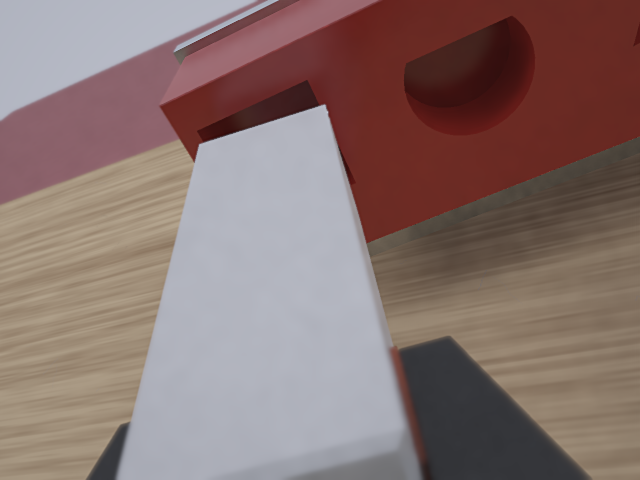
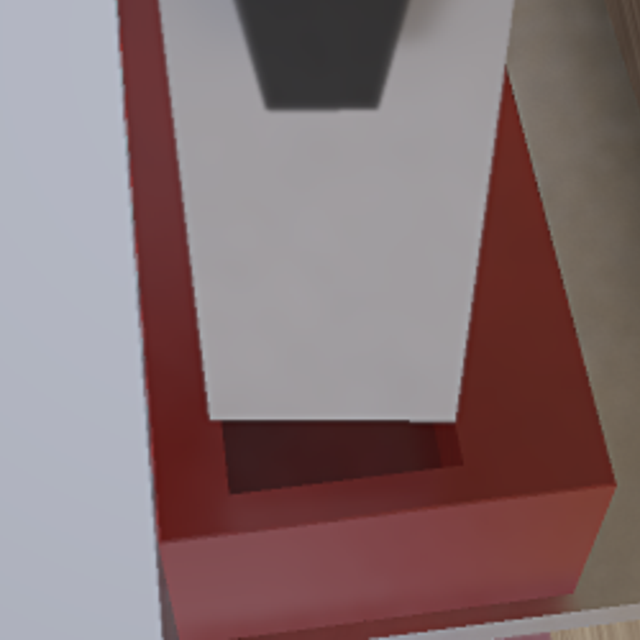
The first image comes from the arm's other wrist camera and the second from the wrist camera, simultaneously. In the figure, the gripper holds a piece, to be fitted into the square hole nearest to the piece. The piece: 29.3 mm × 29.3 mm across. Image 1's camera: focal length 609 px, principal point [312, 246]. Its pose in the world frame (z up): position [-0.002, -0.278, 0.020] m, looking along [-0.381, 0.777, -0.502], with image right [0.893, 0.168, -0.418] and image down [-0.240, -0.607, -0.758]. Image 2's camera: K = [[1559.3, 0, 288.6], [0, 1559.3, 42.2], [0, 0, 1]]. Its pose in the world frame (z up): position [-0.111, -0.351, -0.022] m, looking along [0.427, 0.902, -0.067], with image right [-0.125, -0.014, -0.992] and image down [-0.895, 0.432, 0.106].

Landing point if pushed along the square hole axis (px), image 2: [330, 363]
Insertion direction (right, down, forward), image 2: [0.01, 0.61, 0.79]
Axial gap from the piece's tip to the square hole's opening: 12.8 mm
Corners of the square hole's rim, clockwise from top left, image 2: [206, 285], [422, 259], [463, 465], [229, 494]
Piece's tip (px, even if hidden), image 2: [331, 317]

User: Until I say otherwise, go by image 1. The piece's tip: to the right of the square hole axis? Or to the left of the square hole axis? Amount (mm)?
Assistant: Right, 1.2 mm
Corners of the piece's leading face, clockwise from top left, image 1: [206, 145], [321, 109], [352, 210], [248, 241]
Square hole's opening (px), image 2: [330, 371]
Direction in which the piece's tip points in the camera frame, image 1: [-0.06, -0.53, 0.85]

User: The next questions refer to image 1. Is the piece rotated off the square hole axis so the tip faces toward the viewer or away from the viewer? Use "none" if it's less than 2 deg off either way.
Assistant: none
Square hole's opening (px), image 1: [278, 157]

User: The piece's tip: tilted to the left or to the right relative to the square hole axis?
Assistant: Left

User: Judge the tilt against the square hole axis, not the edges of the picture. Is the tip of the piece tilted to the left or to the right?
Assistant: The tip is tilted to the left.

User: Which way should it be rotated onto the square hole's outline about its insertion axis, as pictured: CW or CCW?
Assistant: CCW

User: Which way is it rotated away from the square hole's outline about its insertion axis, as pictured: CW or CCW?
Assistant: CW
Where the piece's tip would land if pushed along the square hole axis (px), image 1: [283, 156]
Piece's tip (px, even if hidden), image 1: [282, 179]
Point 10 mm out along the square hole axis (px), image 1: [277, 175]
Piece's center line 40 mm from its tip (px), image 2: [333, 126]

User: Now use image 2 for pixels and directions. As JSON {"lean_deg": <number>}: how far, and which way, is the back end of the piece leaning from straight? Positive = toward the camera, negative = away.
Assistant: {"lean_deg": -3}

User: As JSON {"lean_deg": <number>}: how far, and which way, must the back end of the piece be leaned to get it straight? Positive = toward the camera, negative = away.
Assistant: {"lean_deg": 3}
